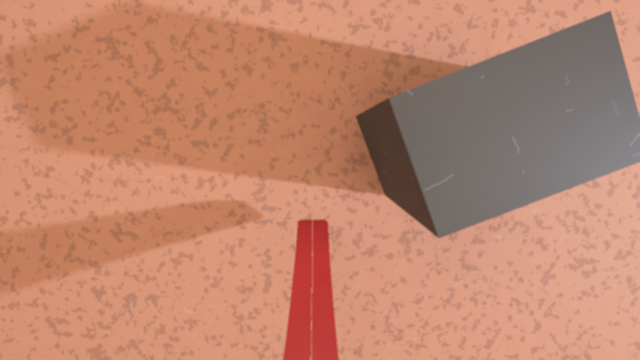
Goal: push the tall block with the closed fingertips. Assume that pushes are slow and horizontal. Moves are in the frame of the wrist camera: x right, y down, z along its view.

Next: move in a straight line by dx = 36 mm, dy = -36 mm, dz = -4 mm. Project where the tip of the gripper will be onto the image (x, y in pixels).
[409, 127]

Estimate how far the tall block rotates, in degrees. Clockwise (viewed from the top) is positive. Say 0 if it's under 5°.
16
